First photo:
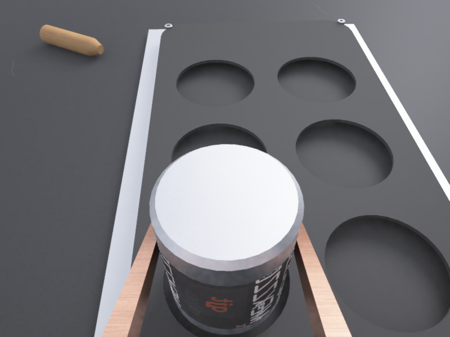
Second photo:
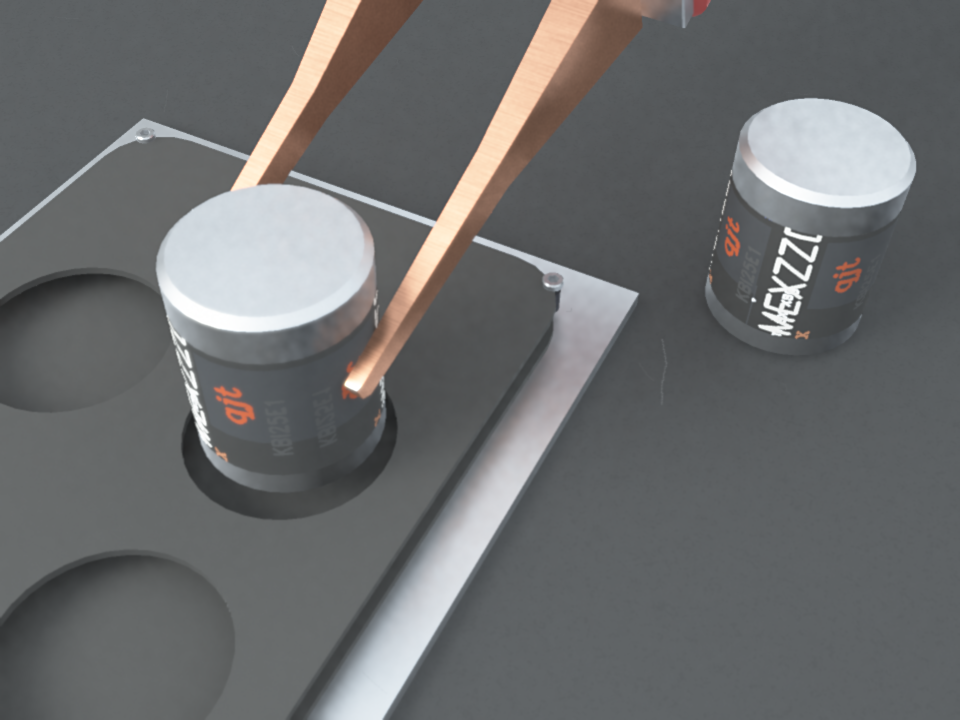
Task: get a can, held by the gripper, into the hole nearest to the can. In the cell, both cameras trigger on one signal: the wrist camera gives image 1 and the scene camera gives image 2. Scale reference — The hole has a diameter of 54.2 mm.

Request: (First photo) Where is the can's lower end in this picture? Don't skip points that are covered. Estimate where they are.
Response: (226, 278)

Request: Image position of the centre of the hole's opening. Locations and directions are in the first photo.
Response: (226, 275)

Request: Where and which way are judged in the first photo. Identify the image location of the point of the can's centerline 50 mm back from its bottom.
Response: (226, 211)

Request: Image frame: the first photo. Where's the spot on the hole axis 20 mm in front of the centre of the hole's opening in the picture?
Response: (226, 253)

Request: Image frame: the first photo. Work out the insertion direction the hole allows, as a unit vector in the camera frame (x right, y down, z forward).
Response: [0.00, 0.66, 0.75]

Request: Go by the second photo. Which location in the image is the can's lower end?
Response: (293, 422)

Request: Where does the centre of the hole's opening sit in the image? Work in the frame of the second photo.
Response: (290, 430)

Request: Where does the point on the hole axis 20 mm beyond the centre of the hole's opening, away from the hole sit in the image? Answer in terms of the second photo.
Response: (281, 378)

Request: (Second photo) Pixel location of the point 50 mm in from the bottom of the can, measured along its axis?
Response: (270, 277)

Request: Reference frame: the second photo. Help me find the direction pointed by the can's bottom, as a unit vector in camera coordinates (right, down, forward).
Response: [-0.02, 0.67, 0.74]

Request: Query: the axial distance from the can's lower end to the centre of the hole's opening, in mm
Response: 1.5 mm

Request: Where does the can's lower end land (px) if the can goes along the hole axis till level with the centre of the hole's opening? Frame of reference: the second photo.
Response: (294, 425)

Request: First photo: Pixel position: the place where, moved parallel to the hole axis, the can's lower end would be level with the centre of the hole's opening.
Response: (226, 279)

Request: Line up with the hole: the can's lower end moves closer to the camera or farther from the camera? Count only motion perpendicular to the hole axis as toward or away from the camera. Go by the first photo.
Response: farther

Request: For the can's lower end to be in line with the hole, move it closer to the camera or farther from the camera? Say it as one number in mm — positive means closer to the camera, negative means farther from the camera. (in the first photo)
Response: -1.8

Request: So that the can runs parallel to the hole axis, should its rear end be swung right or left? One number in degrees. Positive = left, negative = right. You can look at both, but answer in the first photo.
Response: 0.0
